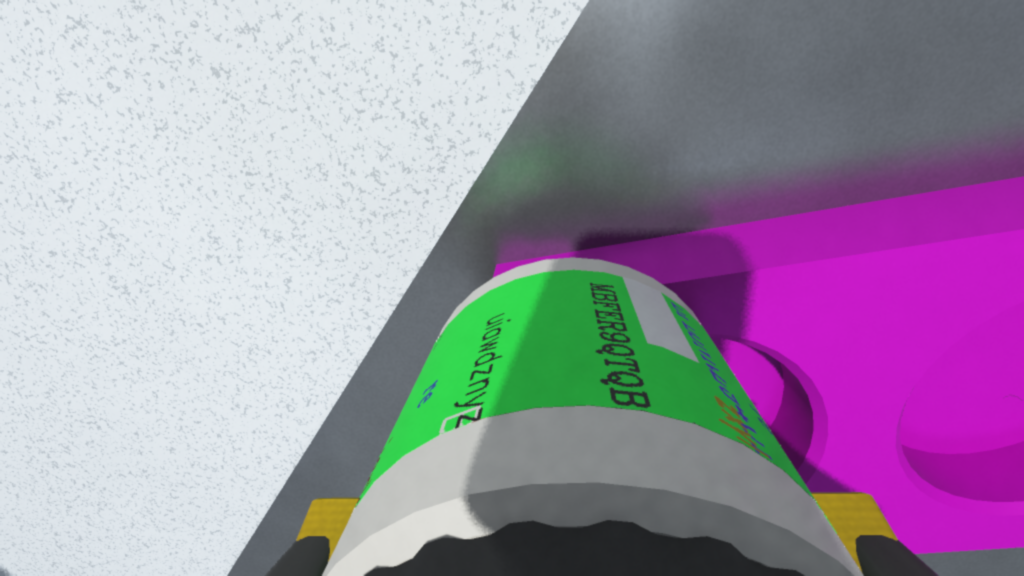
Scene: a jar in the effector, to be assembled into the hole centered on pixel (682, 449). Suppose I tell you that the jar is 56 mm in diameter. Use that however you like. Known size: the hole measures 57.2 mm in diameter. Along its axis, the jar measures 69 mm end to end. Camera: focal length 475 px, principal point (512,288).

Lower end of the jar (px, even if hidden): (569,387)
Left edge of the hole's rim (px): (558,467)
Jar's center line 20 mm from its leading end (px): (572,456)
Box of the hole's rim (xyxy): [555, 342, 817, 534]
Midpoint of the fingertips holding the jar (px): (575,510)
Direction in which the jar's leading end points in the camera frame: [0.08, -0.37, 0.93]
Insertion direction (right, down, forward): [0.07, -0.44, 0.90]
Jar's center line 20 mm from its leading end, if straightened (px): (574,464)
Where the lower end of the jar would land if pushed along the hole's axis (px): (568,371)

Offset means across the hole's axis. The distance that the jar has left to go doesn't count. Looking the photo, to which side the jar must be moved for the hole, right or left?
Right

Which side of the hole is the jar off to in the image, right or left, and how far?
Left, 20.2 mm

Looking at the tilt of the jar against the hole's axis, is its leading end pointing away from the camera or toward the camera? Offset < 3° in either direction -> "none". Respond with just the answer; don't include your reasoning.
Away

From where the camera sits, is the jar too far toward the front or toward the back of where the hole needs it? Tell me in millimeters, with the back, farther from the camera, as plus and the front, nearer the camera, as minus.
-26.3 mm

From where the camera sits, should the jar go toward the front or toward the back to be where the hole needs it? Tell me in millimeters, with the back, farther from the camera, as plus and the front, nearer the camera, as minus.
+26.3 mm
